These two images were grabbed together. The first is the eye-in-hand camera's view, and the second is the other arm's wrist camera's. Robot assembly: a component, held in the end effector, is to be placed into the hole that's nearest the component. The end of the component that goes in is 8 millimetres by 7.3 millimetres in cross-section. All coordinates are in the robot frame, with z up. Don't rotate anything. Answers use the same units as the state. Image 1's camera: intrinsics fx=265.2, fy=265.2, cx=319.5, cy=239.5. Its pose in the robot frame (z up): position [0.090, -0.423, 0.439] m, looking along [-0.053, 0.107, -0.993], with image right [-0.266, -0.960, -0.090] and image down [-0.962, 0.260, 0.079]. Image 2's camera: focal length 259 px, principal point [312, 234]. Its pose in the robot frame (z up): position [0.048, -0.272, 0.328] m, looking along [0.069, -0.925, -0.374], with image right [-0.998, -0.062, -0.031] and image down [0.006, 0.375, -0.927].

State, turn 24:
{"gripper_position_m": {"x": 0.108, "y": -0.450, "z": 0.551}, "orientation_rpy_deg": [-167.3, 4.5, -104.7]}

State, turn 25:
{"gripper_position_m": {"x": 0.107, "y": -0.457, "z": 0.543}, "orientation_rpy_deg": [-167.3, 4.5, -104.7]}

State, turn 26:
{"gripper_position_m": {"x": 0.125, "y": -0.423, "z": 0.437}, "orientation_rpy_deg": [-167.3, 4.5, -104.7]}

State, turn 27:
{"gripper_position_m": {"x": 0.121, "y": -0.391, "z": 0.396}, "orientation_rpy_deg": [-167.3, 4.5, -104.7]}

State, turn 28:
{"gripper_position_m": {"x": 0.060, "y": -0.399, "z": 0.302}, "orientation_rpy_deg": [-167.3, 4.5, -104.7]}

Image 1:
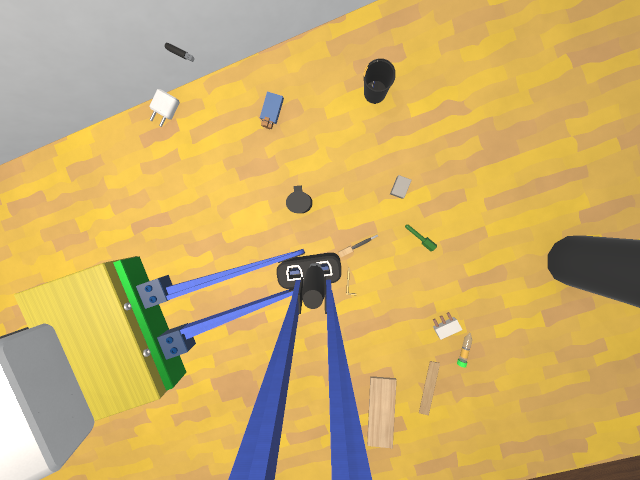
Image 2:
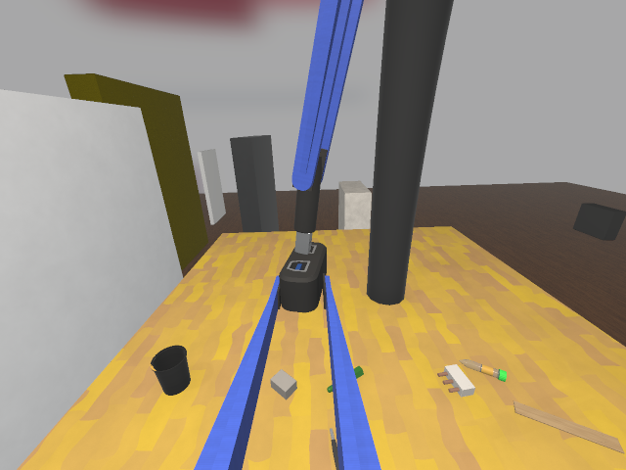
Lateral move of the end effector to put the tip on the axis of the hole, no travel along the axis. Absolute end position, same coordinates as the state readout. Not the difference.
{"x": 0.058, "y": -0.404, "z": 0.302}
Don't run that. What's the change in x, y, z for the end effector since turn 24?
{"x": -0.048, "y": 0.051, "z": -0.249}
